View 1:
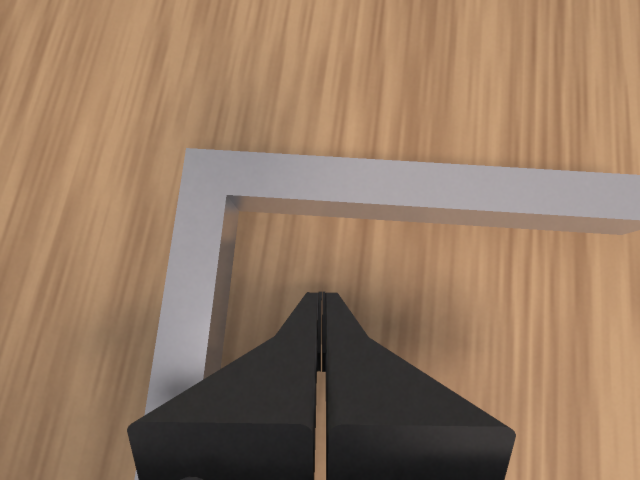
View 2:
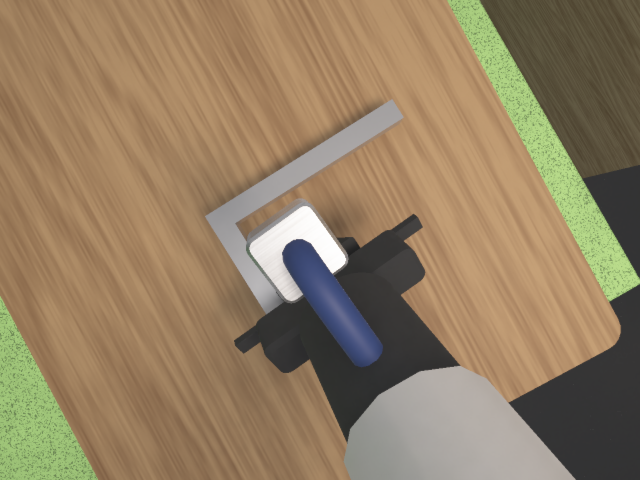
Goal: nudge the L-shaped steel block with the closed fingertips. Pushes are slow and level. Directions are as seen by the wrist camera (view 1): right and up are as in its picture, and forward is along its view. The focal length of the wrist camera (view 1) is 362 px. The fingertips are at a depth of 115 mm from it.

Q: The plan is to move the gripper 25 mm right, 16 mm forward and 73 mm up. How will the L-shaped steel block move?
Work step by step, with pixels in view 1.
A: The push goes from (322, 299) to (391, 89).
In view 1, it goes mostly up.
The center of mass is at (339, 239).
The push's line passes through the center of mass.
Pushing up, through the center of mass, slides it with almost no turn.
Answer: It slides along with almost no turn.
